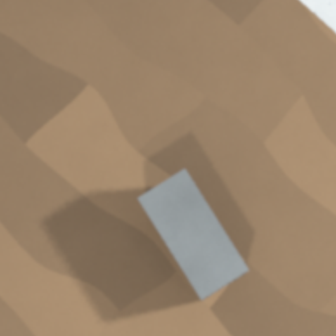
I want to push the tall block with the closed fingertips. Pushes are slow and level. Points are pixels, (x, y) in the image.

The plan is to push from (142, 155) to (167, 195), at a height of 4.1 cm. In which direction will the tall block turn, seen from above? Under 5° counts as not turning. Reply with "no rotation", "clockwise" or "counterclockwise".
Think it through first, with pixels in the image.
In the image, it goes mostly down.
The center of mass is at (194, 238).
The push's line passes through the center of mass.
Pushing down, through the center of mass, slides it with almost no turn.
Answer: no rotation
